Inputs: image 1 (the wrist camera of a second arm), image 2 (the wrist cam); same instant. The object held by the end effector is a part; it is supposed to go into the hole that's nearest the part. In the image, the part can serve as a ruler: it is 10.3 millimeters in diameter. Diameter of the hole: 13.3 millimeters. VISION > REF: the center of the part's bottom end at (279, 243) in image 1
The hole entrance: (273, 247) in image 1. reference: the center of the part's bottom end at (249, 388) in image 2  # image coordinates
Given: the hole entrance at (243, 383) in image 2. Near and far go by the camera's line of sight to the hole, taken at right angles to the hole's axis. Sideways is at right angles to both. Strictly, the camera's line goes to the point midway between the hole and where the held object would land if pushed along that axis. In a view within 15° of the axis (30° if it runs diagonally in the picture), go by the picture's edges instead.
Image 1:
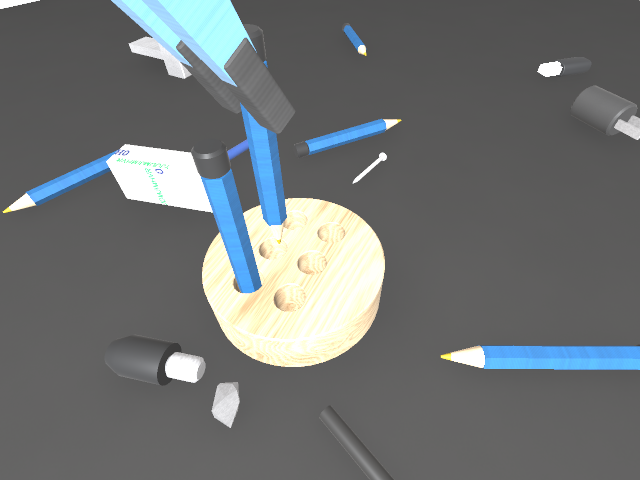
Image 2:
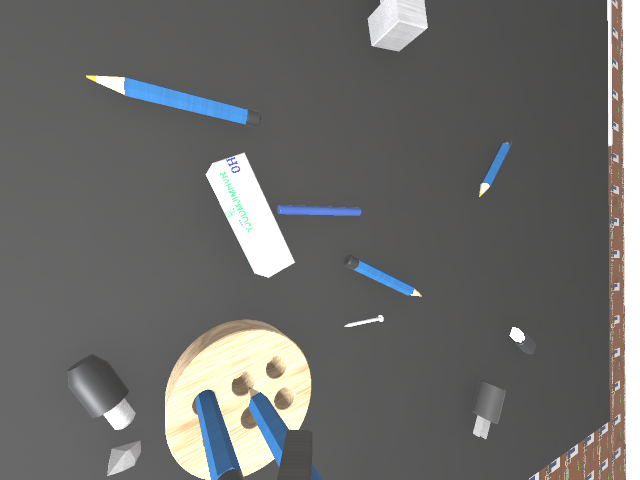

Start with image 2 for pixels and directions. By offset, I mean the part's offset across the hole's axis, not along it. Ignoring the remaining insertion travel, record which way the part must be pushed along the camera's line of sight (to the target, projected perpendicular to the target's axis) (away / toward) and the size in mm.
Toward, 2.9 mm

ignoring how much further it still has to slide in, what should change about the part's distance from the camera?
make it closer

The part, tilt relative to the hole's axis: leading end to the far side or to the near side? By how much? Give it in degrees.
0°

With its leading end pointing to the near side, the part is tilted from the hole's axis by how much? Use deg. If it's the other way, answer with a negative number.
0

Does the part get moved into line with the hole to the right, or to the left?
left

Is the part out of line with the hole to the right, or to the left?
right
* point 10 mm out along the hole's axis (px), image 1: (270, 233)
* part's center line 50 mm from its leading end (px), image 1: (264, 151)
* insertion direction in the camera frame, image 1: [0.03, 0.67, 0.74]
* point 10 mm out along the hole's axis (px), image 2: (248, 391)
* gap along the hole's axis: 2.3 mm
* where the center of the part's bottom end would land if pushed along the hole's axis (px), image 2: (248, 386)
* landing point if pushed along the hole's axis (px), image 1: (279, 246)
